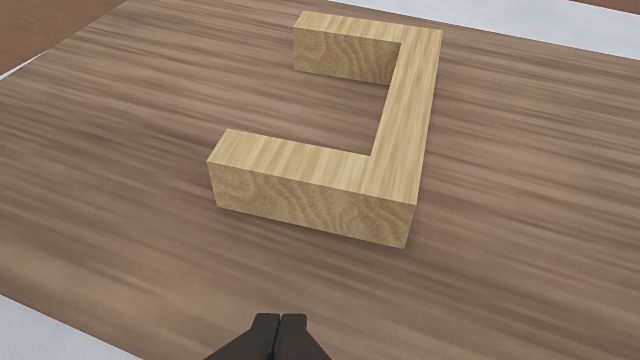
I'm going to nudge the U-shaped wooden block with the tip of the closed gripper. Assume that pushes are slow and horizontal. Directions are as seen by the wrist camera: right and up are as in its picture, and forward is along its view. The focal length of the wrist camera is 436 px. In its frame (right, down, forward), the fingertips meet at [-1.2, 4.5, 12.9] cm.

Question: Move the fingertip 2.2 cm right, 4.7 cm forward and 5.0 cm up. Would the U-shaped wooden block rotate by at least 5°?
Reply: No.
